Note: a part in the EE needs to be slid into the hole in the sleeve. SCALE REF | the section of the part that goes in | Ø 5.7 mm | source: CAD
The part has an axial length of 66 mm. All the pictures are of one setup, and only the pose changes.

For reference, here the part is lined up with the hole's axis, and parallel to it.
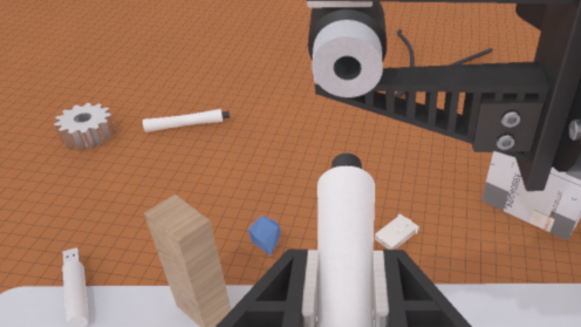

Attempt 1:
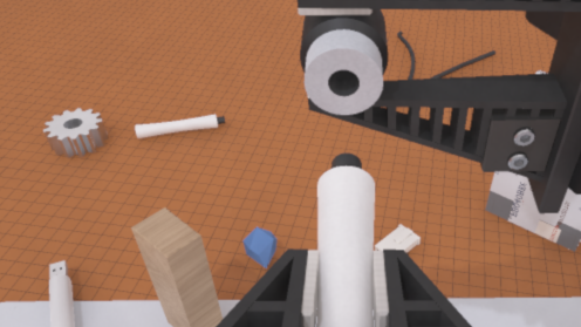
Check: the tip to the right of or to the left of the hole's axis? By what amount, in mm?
0.7 mm right
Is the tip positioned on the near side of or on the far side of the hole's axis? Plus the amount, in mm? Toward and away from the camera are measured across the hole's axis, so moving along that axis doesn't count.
5.1 mm to the far side
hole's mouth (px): (343, 83)
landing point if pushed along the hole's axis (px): (347, 103)
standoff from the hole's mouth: 18.7 mm

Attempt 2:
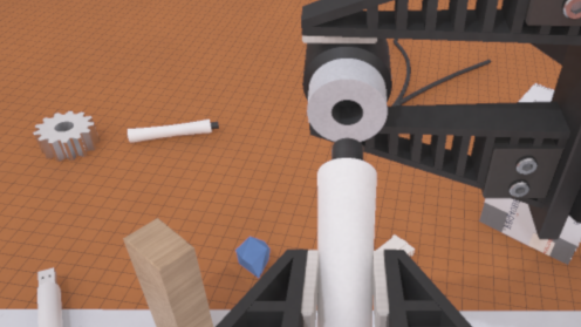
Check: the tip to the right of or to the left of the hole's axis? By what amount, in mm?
0.1 mm right
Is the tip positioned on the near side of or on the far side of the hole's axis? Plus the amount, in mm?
2.7 mm to the near side
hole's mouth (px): (347, 112)
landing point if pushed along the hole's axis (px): (348, 101)
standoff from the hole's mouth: 13.6 mm

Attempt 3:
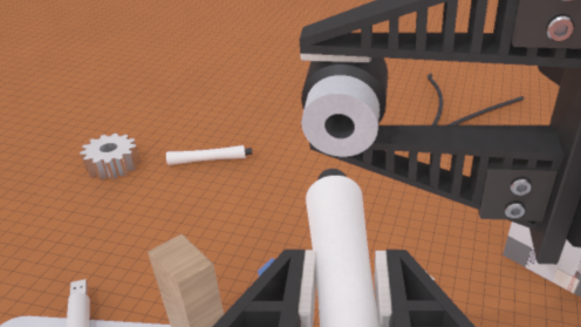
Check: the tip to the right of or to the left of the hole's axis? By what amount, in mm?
0.3 mm right
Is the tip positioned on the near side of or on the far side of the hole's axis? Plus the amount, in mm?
1.6 mm to the far side
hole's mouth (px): (339, 126)
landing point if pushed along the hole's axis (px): (340, 132)
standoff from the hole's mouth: 15.5 mm
